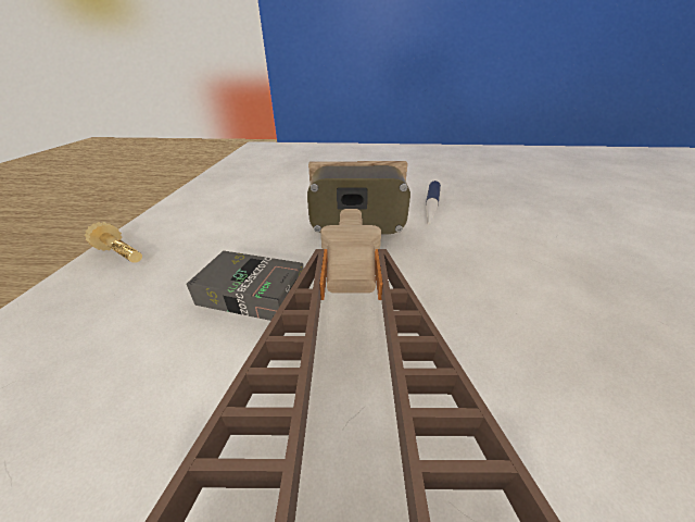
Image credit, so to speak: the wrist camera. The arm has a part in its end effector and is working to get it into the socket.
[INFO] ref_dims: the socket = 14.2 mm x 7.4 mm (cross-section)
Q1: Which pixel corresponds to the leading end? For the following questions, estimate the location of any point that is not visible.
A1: (350, 212)

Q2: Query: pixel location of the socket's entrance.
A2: (352, 200)

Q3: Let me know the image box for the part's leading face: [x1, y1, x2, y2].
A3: [341, 208, 359, 216]

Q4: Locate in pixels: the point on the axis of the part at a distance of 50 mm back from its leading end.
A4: (351, 261)

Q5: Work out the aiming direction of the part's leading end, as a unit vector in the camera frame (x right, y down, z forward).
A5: [0.01, -0.58, 0.82]

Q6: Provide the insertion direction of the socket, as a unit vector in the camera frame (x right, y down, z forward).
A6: [0.01, -0.57, 0.82]

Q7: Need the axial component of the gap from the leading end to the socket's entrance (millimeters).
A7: 15.3 mm

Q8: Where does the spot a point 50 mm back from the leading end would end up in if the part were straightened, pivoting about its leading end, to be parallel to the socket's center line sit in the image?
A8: (351, 260)

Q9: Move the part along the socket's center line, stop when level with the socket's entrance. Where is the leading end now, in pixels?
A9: (350, 202)

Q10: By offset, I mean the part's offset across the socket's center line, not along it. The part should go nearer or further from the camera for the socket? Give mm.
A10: Nearer, 1.4 mm.

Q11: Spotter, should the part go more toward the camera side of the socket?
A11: Yes

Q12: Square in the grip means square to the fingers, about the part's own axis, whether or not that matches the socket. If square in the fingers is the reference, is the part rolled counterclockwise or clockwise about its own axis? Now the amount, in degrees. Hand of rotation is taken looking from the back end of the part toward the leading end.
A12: 0°

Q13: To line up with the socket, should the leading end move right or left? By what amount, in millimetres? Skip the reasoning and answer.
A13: Right, 0.9 mm

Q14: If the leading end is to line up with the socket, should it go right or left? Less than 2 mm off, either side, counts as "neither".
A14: neither
